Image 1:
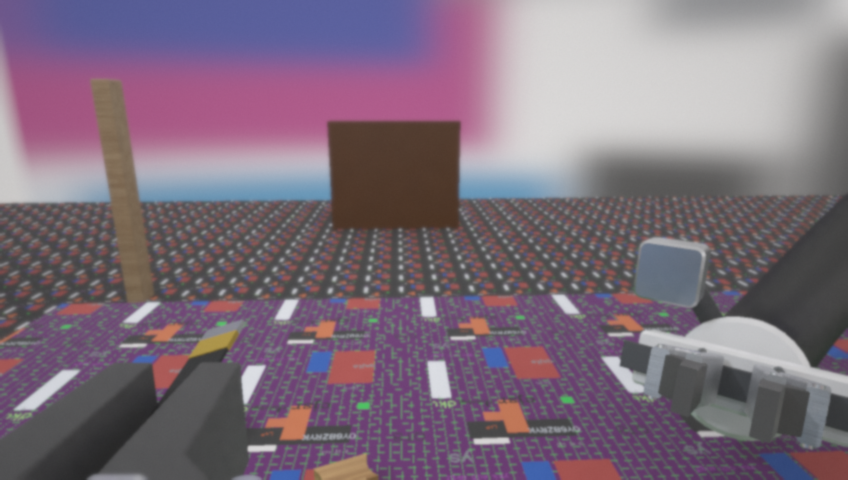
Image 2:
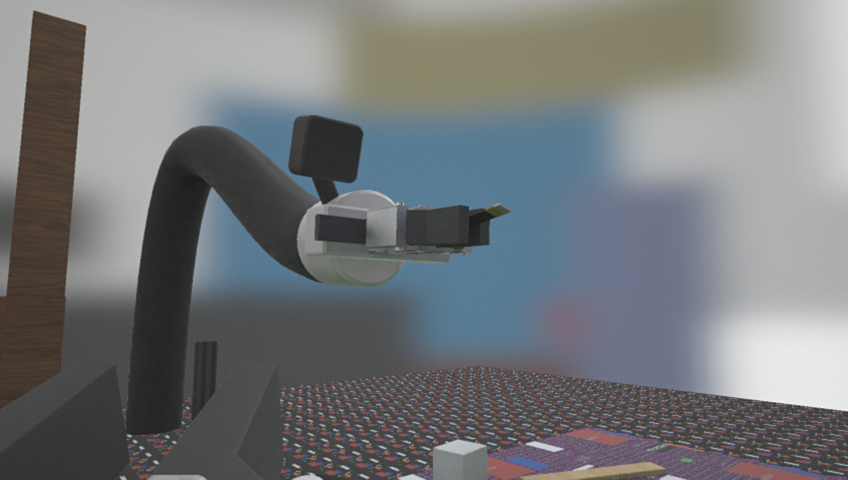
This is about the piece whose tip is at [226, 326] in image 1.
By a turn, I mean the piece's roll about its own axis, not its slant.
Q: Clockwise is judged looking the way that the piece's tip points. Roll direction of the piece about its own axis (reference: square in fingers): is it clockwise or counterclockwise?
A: counterclockwise

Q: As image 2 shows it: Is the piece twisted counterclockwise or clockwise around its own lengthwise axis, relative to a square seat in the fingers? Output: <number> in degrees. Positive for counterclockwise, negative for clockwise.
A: -19

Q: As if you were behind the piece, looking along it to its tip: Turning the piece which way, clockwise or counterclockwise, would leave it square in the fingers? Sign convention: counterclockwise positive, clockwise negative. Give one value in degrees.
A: -19
